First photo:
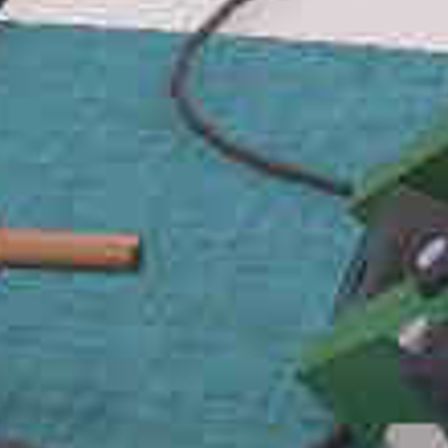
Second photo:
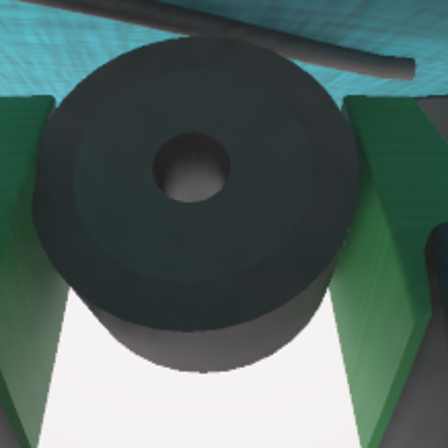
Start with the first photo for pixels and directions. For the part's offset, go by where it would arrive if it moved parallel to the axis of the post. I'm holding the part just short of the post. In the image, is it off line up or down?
down
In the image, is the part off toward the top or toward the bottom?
Bottom
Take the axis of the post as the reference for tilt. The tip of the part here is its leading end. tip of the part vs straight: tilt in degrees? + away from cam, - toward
-16°
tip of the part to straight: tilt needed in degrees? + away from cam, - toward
+16°
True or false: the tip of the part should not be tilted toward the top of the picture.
True
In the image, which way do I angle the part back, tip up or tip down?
Tip down
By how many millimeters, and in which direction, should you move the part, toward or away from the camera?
9.2 mm away from the camera
